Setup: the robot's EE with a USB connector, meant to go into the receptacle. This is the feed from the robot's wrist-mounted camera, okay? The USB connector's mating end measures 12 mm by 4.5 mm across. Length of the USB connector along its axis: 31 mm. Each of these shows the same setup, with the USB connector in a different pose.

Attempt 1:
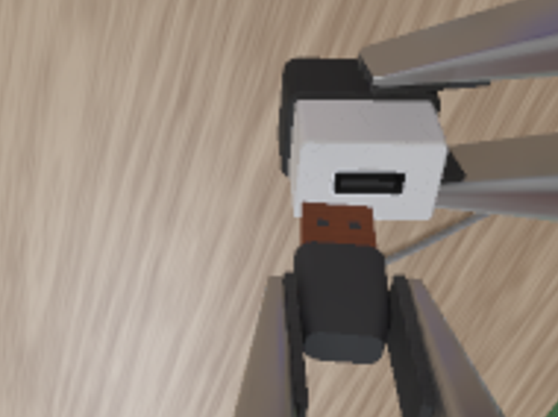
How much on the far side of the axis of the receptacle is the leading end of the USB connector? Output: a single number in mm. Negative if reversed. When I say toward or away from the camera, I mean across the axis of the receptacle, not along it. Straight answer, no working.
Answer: -2
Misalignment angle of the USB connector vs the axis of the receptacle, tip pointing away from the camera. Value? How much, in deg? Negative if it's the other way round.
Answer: 5
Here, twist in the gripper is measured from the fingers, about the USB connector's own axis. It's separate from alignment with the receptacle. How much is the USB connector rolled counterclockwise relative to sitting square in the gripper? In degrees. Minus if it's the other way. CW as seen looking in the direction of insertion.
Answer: 0
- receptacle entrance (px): (368, 183)
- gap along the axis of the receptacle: 9 mm

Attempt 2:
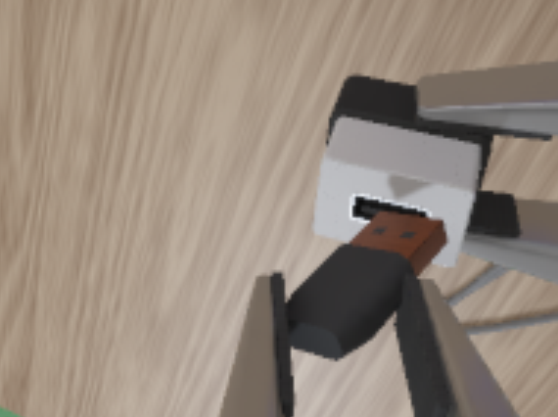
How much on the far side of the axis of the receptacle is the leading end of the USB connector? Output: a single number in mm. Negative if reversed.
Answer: -3
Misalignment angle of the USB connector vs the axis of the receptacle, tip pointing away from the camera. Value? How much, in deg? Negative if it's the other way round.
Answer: -1
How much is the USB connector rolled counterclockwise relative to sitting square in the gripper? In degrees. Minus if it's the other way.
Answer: 23
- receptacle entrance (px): (389, 214)
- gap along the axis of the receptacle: 5 mm

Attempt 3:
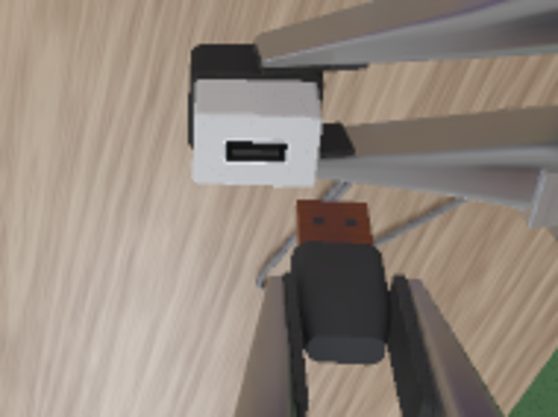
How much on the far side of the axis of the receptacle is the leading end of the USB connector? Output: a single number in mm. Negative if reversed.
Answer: -8
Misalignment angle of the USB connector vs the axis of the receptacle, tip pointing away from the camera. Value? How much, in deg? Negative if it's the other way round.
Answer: 1
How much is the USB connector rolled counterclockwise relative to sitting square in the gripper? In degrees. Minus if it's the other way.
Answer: 0
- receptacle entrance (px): (255, 151)
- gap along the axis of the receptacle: 29 mm

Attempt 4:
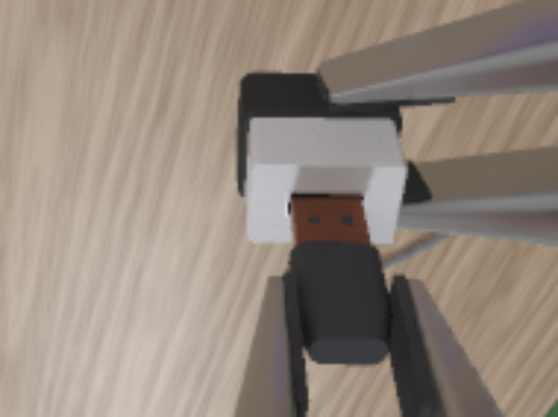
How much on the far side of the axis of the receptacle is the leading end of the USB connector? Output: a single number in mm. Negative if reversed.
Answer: 0
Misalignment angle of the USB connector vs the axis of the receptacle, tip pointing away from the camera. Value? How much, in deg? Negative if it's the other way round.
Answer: 0
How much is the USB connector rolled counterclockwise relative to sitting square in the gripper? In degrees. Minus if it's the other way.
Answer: 0
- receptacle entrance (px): (325, 205)
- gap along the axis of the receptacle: 0 mm

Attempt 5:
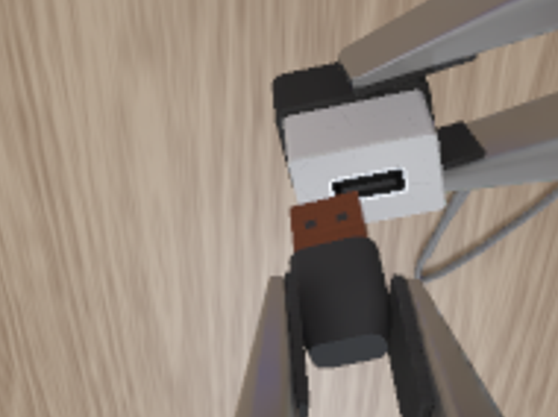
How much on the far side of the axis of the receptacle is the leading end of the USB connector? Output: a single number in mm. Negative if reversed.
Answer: -3
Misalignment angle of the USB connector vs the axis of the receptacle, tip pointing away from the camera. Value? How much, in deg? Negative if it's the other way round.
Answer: 0
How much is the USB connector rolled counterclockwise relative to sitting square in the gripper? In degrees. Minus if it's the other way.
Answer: 20
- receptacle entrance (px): (368, 185)
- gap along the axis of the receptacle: 7 mm

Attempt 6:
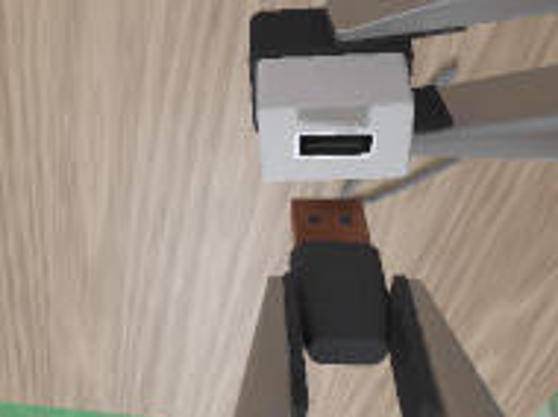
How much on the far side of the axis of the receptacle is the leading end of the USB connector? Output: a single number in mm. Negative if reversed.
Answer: 7
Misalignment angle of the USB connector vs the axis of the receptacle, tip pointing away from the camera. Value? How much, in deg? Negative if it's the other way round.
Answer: 7
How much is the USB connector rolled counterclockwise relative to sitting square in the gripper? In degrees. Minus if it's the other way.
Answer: 0
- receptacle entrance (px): (334, 144)
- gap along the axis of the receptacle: 8 mm

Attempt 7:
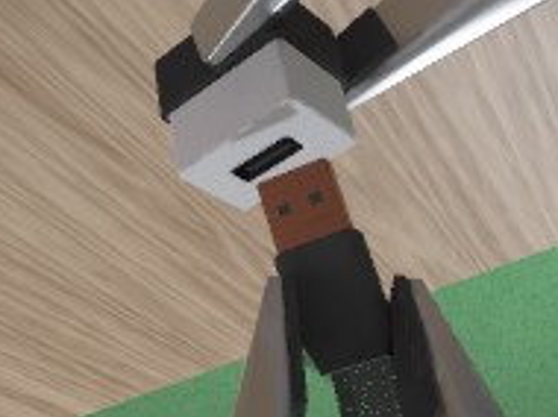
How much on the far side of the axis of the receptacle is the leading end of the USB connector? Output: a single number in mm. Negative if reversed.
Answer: -3
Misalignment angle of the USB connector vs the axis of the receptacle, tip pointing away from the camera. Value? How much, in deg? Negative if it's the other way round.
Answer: -20
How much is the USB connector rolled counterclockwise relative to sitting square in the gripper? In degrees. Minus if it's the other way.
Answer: 25
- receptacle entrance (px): (267, 159)
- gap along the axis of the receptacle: 6 mm

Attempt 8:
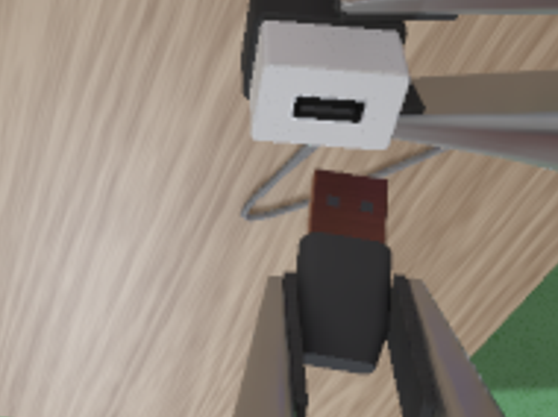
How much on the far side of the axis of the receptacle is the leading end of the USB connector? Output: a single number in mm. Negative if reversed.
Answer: 1
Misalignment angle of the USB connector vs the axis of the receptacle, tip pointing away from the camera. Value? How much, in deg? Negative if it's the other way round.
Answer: -14
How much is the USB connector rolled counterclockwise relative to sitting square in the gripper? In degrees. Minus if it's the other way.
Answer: -2
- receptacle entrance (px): (328, 109)
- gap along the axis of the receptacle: 18 mm
